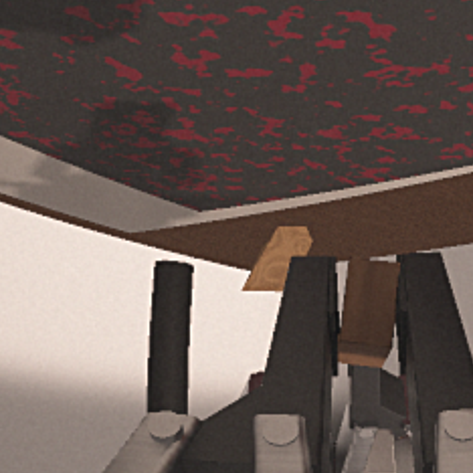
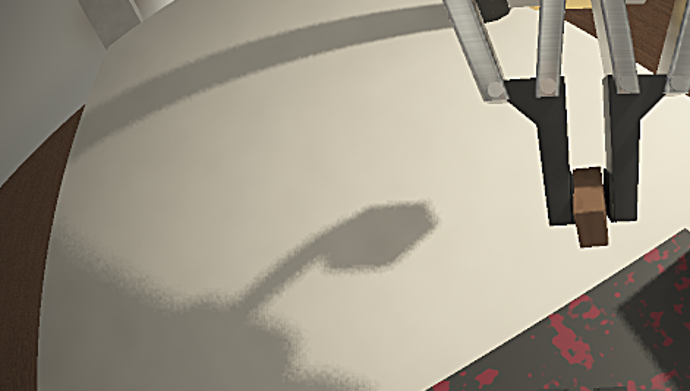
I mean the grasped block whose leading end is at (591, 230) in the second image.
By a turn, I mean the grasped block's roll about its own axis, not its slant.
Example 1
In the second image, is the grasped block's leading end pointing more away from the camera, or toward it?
toward
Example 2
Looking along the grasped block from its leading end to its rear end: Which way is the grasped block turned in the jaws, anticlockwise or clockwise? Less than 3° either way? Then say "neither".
anticlockwise
